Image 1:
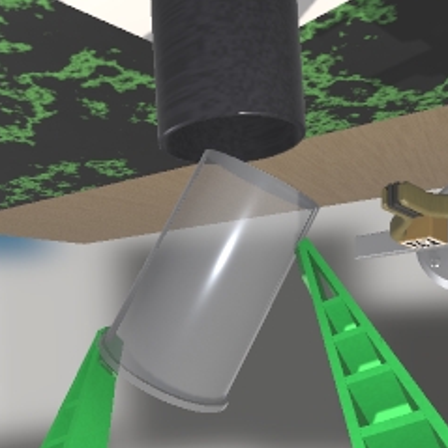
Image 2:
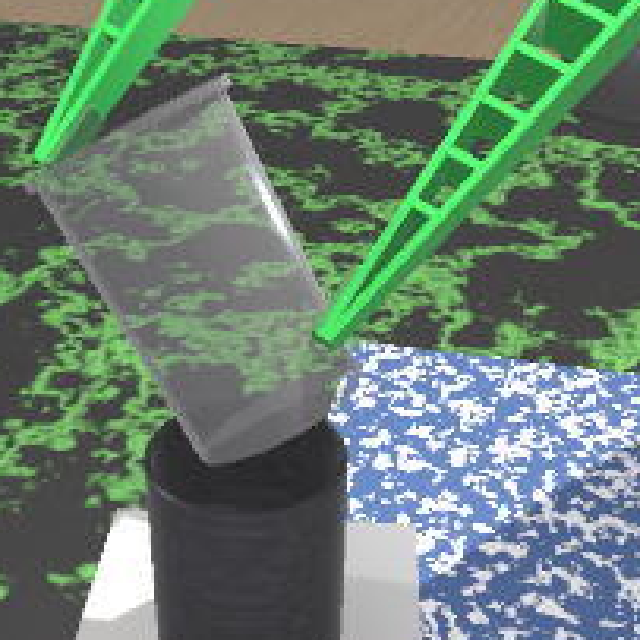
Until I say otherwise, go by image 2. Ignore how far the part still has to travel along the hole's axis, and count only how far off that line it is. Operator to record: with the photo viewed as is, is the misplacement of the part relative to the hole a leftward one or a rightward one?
Rightward

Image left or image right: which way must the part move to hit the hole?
Image left

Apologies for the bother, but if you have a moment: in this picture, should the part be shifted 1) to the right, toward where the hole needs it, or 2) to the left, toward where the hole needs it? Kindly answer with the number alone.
2

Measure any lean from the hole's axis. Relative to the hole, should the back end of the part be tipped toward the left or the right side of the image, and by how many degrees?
Toward the right side, 27 degrees

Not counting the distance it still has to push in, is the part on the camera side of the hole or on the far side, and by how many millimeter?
On the camera side, 4.1 mm.

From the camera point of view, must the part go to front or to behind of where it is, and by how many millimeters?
To behind, 4.1 mm

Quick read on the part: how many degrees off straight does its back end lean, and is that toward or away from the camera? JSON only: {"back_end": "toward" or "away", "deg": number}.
{"back_end": "away", "deg": 18}
